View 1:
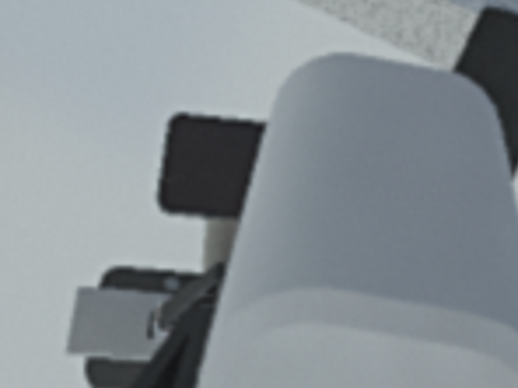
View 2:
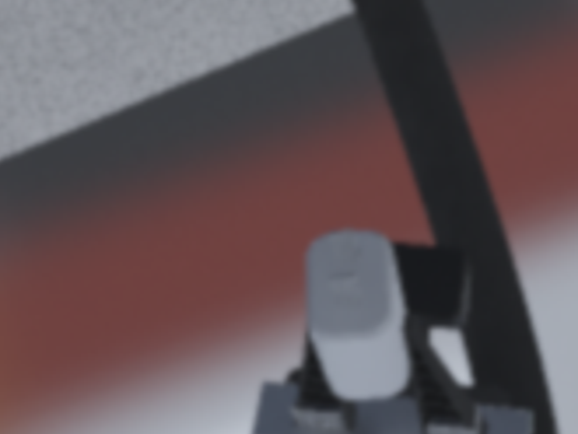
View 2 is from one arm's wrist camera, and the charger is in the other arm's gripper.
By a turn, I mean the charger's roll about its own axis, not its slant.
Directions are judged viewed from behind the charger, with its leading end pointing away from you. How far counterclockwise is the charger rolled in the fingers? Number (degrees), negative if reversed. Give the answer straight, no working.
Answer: -11
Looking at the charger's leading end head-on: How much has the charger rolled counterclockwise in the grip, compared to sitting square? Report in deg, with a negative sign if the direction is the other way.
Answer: 11
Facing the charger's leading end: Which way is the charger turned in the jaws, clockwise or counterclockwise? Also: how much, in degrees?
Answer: counterclockwise, 11 degrees
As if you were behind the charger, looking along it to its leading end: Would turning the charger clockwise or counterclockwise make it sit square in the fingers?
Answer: counterclockwise
